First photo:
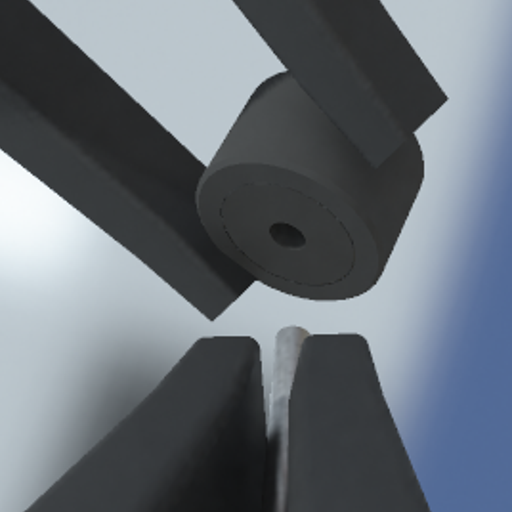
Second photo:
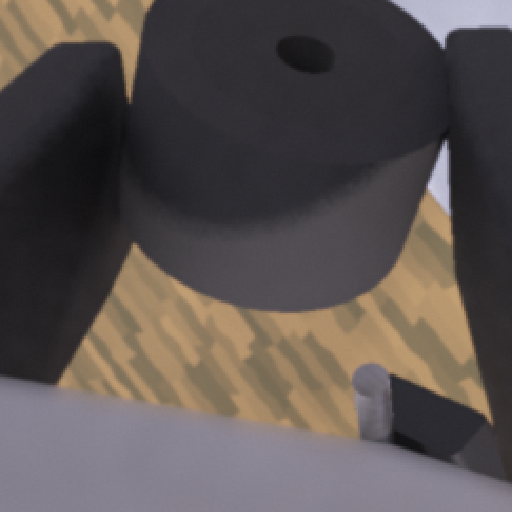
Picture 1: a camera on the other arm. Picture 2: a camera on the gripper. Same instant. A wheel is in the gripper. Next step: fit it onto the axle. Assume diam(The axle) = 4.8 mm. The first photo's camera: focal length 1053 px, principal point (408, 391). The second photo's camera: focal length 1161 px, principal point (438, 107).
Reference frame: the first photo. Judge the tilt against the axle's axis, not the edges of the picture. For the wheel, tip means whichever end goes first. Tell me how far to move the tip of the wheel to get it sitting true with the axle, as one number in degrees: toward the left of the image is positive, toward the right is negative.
-18°

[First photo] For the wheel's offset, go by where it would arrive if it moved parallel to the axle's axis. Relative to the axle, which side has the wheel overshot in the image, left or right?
Left

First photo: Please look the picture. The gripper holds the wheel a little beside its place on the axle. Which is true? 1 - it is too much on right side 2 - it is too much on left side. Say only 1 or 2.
2

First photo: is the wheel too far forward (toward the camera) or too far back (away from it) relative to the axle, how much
too far back, 10.6 mm

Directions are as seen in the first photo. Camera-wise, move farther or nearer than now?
Nearer

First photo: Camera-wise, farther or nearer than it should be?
Farther

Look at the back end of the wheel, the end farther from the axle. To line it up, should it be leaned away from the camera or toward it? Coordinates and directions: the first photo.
Away
